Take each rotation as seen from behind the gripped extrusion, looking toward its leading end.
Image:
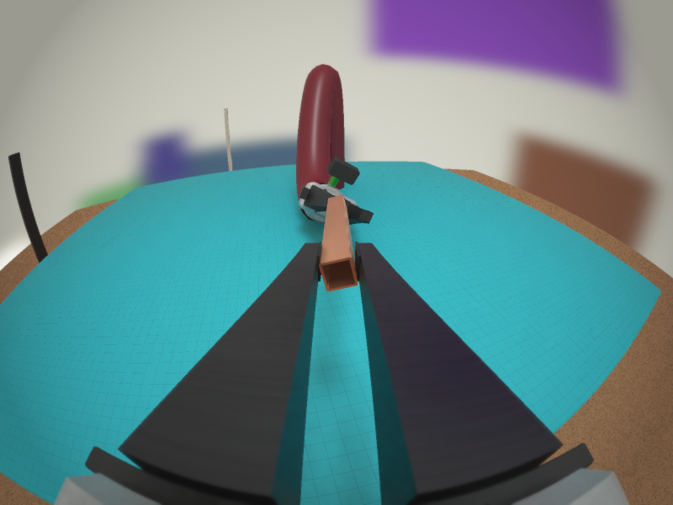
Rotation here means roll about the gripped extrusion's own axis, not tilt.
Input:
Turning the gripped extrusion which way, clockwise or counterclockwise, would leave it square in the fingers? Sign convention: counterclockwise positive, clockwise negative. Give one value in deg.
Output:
-14

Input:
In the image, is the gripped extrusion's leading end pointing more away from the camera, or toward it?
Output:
away
